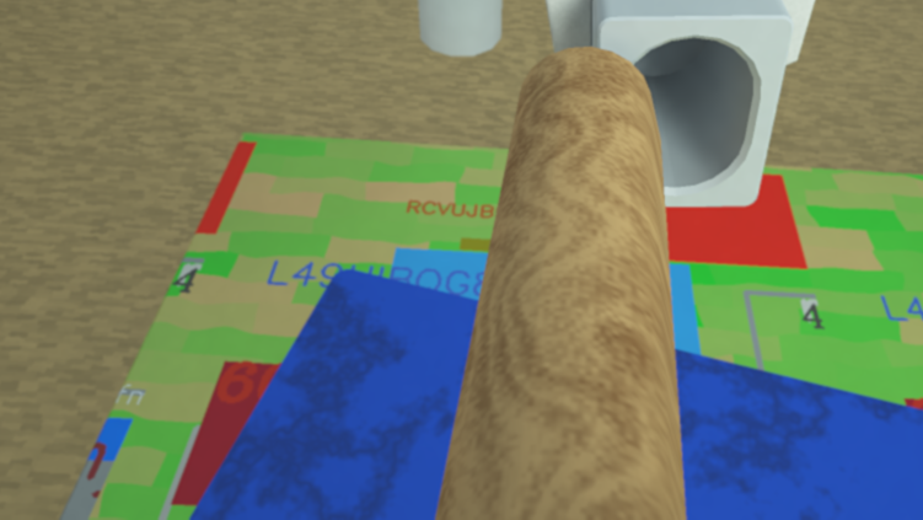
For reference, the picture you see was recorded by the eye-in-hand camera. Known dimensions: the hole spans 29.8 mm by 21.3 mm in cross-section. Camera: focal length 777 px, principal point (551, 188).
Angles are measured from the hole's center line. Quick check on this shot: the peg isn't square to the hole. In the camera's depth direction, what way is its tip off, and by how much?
Away from the camera, 3°
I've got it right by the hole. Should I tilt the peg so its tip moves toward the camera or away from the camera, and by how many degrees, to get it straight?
Tip toward the camera, 3°
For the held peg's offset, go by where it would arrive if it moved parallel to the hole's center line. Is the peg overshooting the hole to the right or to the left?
left
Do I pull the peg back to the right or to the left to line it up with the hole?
right
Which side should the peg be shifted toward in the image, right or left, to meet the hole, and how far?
Right, 14.9 mm
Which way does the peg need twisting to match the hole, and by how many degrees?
Clockwise, 15°
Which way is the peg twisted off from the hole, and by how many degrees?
Counterclockwise, 15°
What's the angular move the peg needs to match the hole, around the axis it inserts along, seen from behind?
15 degrees clockwise
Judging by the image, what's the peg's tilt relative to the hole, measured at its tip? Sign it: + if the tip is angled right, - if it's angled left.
4°
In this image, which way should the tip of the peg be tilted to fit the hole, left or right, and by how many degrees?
Left, 4 degrees
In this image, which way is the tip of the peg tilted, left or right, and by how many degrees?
Right, 4 degrees
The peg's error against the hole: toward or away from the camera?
Toward
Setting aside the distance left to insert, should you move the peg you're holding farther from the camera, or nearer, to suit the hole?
Farther
